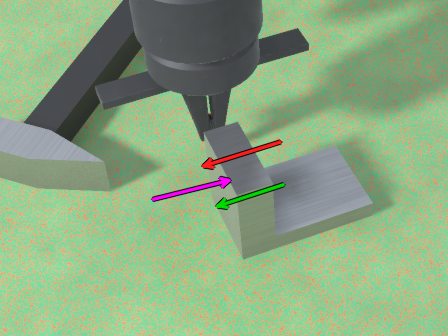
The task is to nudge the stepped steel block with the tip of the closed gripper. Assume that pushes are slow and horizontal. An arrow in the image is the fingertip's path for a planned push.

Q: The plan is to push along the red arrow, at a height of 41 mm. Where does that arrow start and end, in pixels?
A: From [280, 142] to [204, 165]

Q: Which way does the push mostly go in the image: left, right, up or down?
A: left

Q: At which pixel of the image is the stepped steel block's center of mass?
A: [265, 192]

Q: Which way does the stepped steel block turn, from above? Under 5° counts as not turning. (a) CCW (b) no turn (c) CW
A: a
